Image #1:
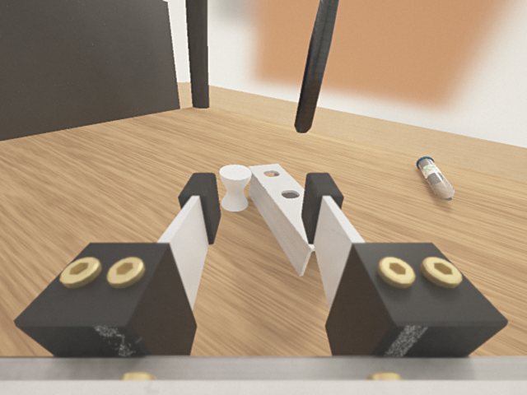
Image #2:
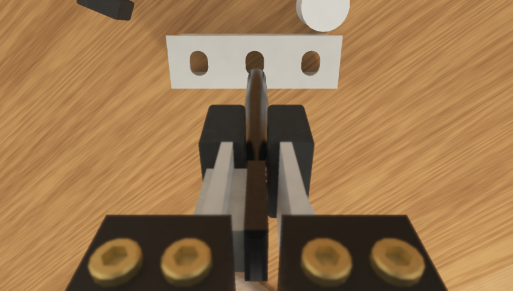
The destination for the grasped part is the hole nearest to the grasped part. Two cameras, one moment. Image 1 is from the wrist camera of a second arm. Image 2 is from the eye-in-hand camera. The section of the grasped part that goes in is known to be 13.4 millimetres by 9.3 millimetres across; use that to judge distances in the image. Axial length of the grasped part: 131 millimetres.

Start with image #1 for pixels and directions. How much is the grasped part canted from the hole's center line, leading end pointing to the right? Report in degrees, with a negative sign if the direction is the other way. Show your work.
Leading end at (301, 131)
50 mm back along its center line: (319, 47)
If it were straight, that would be at (319, 47)
The difference has a component of 0.1 px to the right
At about 1.71 px/mm, that's 0.1 / 1.71 = 0.1 mm
Its tail end leans asin(0.1 / 50) = 0° that way
Answer: 0
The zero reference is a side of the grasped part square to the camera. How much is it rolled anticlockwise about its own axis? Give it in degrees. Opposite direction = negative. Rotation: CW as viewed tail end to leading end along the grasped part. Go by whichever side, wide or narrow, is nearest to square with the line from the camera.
36
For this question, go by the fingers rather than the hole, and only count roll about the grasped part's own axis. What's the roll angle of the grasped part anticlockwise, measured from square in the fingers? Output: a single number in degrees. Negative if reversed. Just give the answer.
0
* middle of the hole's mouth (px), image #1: (290, 194)
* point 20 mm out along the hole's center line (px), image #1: (294, 174)
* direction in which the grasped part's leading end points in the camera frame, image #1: [-0.10, 0.81, 0.57]
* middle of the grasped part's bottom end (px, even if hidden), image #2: (256, 79)
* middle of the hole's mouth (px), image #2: (254, 63)
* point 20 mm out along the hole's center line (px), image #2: (254, 69)
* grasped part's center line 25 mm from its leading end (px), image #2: (256, 91)
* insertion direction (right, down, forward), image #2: [0.00, -0.41, 0.91]
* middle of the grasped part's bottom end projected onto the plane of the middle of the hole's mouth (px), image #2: (256, 61)
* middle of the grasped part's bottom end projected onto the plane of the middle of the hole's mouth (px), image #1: (288, 193)
